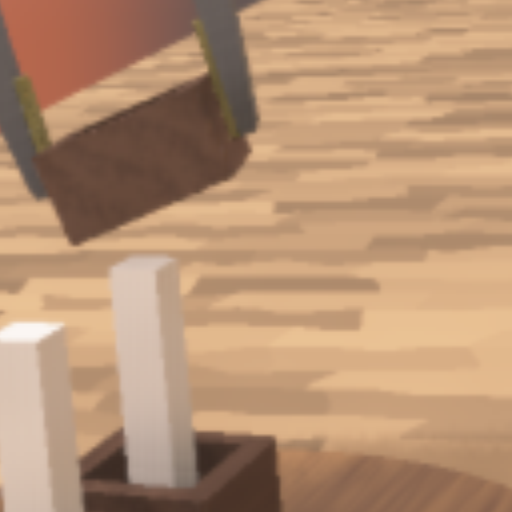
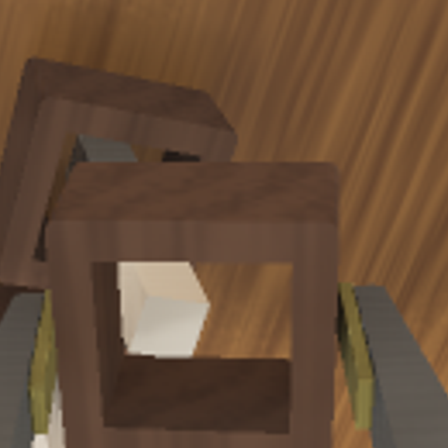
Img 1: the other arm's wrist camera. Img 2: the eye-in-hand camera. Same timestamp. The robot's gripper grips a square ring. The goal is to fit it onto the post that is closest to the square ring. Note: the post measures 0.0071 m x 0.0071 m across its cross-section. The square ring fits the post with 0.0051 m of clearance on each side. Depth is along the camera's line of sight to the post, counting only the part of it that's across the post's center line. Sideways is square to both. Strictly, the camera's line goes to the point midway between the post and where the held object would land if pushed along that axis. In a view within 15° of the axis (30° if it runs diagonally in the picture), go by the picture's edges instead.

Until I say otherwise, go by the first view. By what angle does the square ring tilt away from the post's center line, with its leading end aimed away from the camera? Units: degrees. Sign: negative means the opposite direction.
-7
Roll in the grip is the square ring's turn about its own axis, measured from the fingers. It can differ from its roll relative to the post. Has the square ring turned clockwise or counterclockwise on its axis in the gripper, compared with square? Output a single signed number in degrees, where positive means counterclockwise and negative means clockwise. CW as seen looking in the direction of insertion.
0
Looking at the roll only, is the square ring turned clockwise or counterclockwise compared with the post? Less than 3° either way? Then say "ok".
Counterclockwise
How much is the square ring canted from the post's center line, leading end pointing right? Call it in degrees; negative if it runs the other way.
19
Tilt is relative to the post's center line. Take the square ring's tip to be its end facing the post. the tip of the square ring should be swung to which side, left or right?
left
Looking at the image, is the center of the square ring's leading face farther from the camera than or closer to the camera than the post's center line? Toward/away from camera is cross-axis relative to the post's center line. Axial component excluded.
Farther
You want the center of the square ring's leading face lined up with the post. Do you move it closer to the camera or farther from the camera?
Closer
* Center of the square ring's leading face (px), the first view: (165, 198)
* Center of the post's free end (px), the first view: (143, 263)
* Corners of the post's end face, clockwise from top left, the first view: (109, 269), (132, 255), (177, 257), (154, 270)
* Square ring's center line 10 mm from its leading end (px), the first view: (136, 133)
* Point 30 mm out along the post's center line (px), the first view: (123, 47)
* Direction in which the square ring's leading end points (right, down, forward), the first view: [0.41, 0.91, 0.03]
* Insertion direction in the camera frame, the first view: [0.09, 0.99, 0.13]
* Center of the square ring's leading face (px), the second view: (206, 280)
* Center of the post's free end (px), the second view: (169, 328)
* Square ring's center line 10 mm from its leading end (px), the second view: (196, 331)
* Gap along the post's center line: 6.9 mm
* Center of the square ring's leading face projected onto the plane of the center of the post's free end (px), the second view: (189, 247)
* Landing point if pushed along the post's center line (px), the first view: (169, 245)
